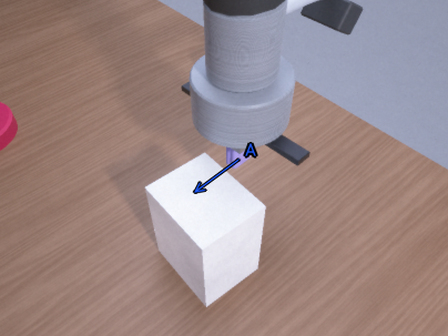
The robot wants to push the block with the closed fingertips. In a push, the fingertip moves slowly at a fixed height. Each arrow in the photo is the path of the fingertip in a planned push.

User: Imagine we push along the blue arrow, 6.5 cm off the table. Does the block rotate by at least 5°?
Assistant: Yes.
